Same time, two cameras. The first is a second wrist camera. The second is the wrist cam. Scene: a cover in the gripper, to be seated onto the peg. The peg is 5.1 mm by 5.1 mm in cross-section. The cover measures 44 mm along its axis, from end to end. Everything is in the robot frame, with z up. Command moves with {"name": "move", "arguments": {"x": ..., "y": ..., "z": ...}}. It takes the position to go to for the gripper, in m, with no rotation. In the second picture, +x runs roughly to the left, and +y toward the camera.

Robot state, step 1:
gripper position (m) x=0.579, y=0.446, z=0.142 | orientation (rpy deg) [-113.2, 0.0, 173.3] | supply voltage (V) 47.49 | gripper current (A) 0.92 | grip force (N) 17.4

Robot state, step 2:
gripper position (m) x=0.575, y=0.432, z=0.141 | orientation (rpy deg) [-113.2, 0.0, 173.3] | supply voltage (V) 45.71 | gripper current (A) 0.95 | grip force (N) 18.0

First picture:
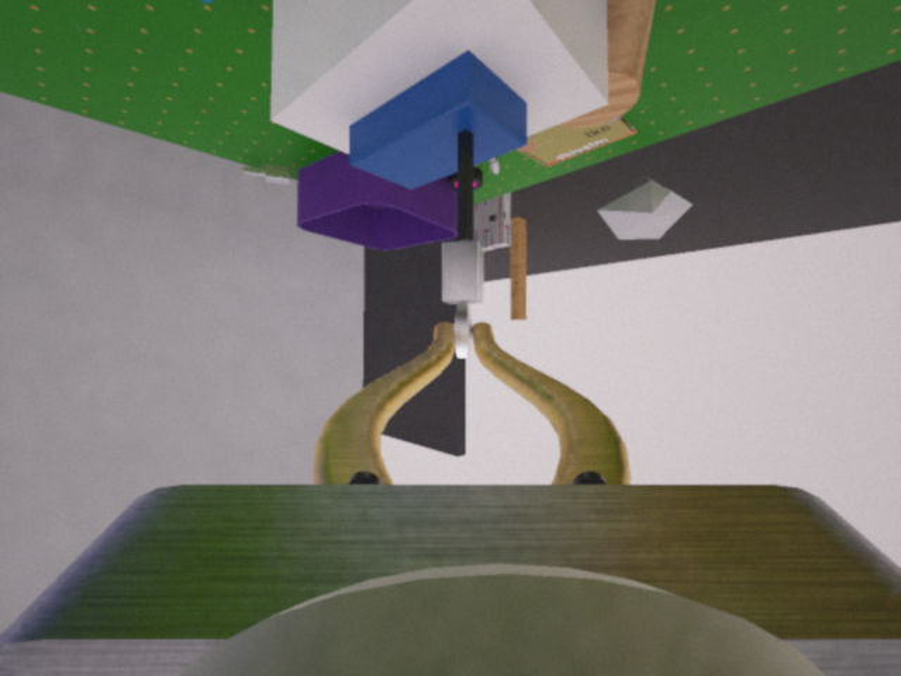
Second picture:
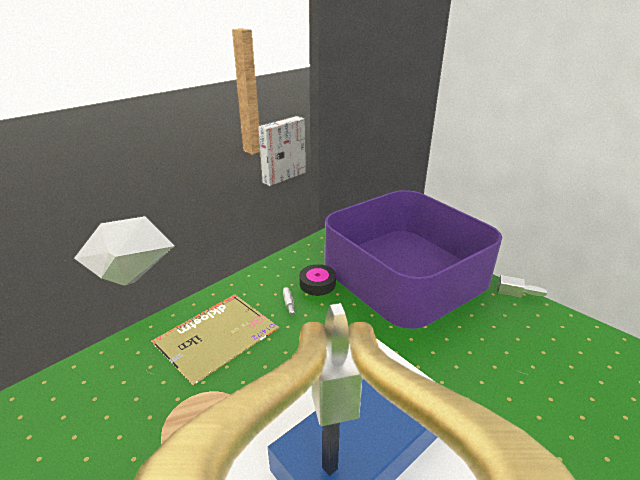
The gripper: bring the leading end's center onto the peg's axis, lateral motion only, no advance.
{"name": "move", "arguments": {"x": 0.575, "y": 0.426, "z": 0.141}}
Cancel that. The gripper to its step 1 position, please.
{"name": "move", "arguments": {"x": 0.579, "y": 0.446, "z": 0.142}}
